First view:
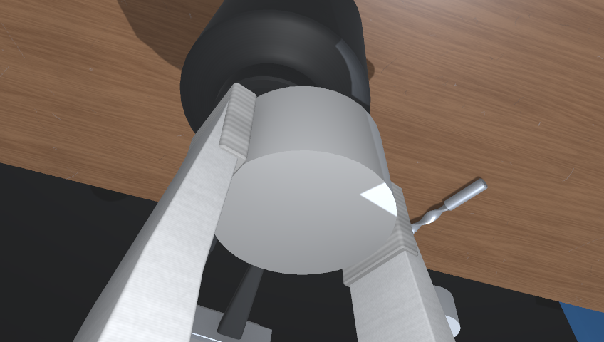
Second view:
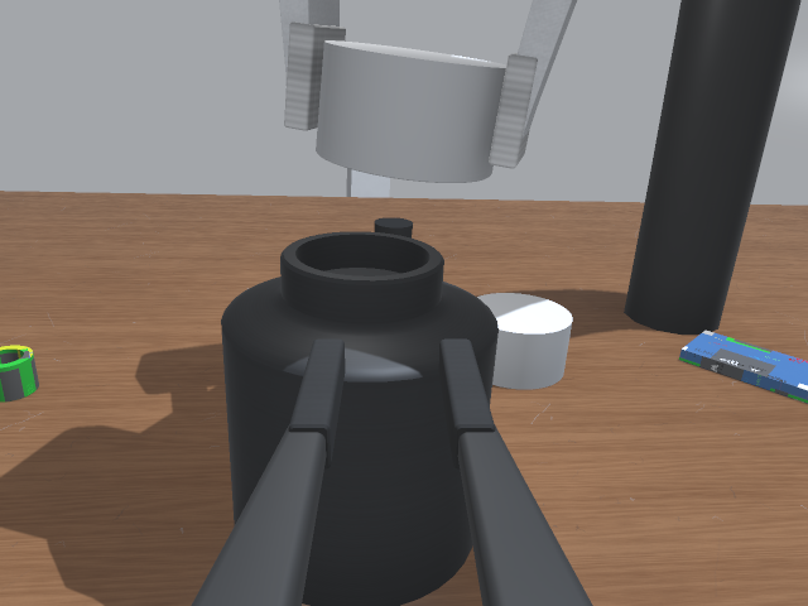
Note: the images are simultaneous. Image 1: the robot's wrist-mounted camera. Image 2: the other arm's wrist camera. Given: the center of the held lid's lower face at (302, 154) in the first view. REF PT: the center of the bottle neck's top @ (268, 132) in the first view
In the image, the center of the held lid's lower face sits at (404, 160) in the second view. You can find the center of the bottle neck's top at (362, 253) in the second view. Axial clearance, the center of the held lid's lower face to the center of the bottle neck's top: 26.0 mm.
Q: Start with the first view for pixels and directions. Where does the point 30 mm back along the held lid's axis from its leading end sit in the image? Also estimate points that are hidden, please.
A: (302, 219)
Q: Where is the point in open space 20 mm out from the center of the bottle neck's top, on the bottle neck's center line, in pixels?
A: (261, 162)
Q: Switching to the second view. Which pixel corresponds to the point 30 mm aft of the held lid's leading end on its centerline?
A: (417, 57)
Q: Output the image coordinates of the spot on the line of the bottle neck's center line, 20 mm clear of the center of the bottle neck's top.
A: (364, 187)
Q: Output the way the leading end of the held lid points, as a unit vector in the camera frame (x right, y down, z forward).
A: [-0.13, 0.90, 0.41]
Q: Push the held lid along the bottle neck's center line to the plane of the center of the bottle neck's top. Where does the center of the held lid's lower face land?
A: (400, 241)
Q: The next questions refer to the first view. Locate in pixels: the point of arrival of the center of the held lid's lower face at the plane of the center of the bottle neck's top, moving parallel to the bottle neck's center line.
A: (307, 115)
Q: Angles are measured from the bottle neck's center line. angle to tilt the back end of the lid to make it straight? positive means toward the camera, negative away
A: +2.3°
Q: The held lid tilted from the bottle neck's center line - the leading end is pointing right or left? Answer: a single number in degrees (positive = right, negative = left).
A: -4.5
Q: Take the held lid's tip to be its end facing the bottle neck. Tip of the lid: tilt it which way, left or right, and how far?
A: 4.5° to the right
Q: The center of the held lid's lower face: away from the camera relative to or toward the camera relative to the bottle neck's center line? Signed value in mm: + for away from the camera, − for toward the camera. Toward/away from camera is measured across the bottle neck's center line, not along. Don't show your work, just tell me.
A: -12
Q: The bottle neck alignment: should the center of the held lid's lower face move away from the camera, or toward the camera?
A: away
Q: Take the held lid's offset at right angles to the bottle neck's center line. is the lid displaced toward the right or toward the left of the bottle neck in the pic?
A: toward the right
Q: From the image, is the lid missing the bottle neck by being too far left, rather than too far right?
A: No
